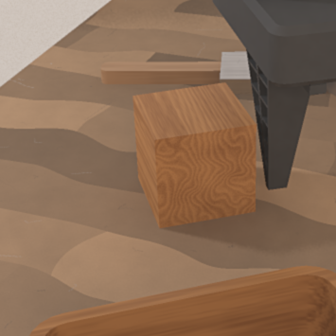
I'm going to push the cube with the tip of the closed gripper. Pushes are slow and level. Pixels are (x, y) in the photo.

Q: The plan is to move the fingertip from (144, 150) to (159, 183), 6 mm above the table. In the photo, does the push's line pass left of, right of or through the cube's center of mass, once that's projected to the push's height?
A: Left of it

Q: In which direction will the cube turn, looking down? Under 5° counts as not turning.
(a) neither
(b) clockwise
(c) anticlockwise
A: c
